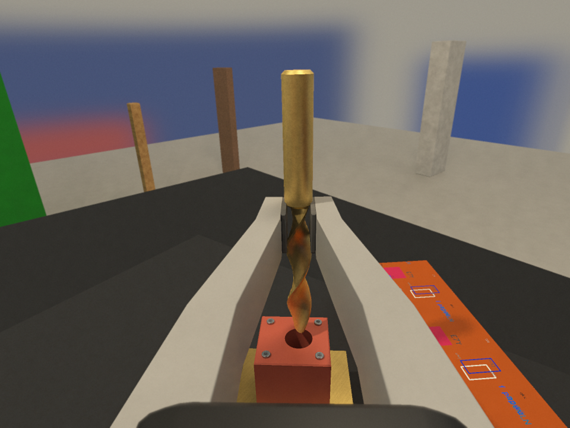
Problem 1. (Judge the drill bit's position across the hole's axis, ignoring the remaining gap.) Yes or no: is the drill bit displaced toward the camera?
No

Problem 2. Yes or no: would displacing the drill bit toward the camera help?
Yes
